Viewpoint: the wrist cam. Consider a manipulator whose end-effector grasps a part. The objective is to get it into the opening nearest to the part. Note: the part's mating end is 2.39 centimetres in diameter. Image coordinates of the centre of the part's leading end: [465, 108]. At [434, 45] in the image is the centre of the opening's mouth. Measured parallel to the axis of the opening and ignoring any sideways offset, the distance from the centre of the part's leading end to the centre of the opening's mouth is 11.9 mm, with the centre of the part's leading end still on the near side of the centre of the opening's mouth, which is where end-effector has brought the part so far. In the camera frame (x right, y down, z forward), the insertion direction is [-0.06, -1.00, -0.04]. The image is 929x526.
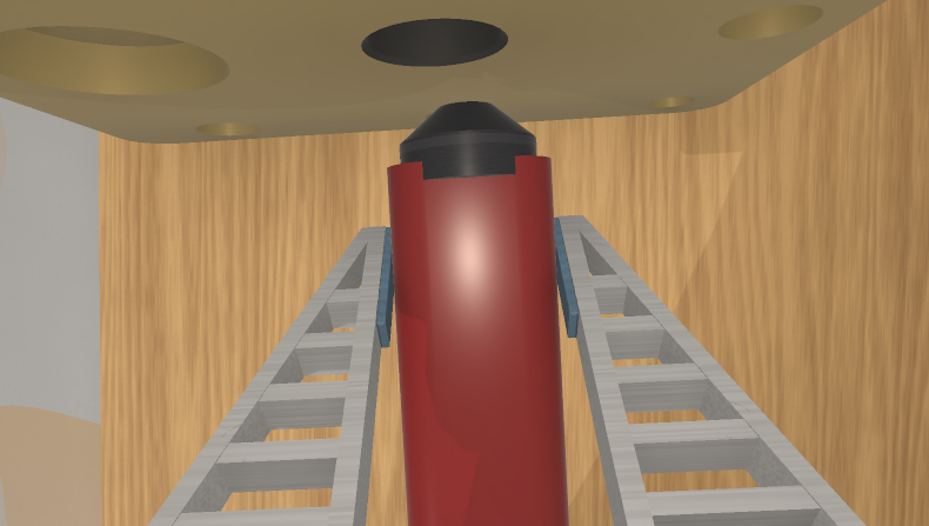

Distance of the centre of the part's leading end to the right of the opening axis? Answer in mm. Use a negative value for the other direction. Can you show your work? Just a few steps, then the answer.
Tip at [465, 108], opening at [434, 45]
Gap along the axis ≈ 11.9 mm
Pushed straight in, it lands at [461, 39]
Its miss has a component of 27.2 px to the right
Scale that way ≈ 5.68 px/mm
Offset = 27.2 / 5.68 = 4.8 mm
Final answer: 4.8
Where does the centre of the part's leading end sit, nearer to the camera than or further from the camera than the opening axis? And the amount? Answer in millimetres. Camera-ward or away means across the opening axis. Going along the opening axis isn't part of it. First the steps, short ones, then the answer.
Tip at [465, 108], opening at [434, 45]
Gap along the axis ≈ 11.9 mm
Pushed straight in, it lands at [461, 39]
Its miss has a component of 4.2 px nearer to the camera
Scale that way ≈ 1.85 px/mm
Offset = 4.2 / 1.85 = 2.3 mm
Final answer: 2.3 mm nearer
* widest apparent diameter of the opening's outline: 136 px
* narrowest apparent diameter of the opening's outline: 44 px
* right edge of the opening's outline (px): [502, 41]
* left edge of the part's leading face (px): [437, 109]
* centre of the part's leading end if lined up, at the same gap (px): [438, 112]
